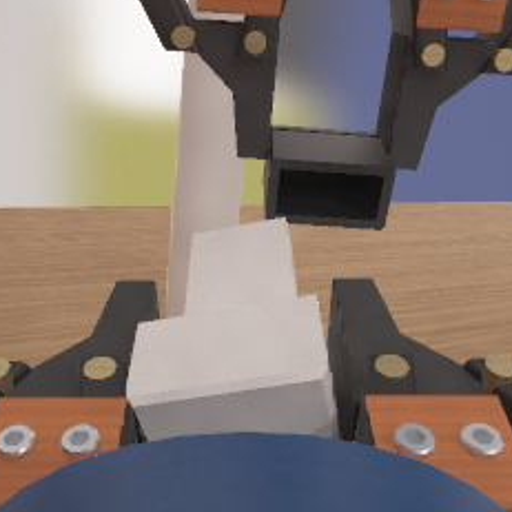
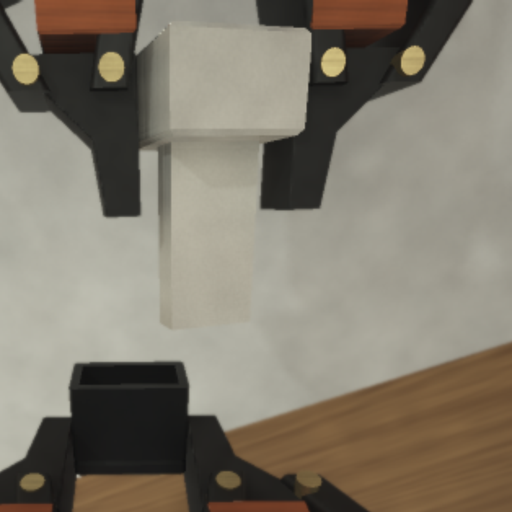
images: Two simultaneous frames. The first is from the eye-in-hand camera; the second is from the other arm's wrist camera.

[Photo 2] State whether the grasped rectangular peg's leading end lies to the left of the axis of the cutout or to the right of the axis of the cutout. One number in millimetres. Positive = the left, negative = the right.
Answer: -17.3
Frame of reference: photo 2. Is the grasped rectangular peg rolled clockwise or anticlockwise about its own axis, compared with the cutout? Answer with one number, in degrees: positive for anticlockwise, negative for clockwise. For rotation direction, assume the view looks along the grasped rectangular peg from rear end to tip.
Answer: 16
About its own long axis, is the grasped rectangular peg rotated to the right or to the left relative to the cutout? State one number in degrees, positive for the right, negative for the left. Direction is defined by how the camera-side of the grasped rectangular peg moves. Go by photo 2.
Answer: 16
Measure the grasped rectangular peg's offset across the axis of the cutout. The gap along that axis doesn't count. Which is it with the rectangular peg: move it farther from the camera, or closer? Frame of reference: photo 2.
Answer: Move it closer to the camera, 9.0 mm.
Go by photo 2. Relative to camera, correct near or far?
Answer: Near
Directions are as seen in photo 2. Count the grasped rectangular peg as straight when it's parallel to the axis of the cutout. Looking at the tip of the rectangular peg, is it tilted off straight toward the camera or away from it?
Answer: Toward
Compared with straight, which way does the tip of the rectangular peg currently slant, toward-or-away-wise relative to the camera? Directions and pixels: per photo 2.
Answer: Toward the camera
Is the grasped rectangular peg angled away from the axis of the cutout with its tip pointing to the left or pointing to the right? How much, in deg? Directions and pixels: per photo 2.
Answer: right, 2 degrees
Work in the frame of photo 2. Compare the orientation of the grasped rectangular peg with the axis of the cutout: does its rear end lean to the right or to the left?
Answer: left
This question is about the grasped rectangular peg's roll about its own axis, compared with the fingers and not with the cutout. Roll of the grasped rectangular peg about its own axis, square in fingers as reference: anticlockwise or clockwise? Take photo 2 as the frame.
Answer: anticlockwise
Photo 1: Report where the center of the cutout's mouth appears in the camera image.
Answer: [328, 195]
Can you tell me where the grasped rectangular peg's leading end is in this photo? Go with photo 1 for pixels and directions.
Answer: [242, 241]
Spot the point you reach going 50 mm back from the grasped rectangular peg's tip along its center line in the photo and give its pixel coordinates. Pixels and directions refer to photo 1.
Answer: [244, 426]
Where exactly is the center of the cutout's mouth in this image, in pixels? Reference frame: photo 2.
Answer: [128, 374]
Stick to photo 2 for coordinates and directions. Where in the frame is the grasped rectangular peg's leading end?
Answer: [204, 322]
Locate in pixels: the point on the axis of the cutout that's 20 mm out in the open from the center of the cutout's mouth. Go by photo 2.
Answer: [127, 289]
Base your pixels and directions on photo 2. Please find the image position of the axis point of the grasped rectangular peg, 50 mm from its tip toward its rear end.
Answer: [209, 76]
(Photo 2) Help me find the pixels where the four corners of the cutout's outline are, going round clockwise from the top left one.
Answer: [82, 366], [174, 364], [179, 383], [79, 384]
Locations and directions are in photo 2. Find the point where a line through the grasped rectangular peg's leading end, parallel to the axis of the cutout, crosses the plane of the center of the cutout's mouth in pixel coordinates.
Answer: [202, 360]
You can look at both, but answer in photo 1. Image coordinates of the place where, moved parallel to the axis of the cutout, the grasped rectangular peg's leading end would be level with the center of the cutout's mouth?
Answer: [243, 220]
